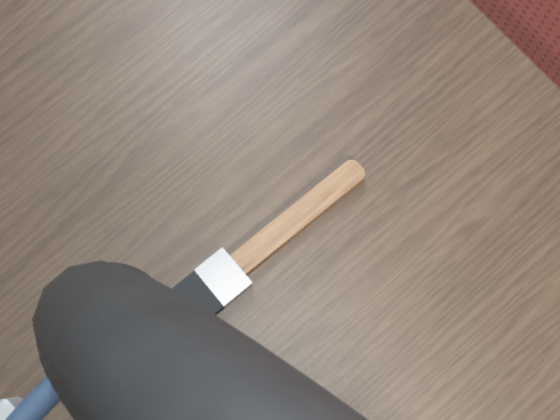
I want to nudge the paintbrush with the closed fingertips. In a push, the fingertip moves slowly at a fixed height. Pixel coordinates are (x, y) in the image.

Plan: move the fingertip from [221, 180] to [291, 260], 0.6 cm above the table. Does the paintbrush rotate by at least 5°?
Yes.
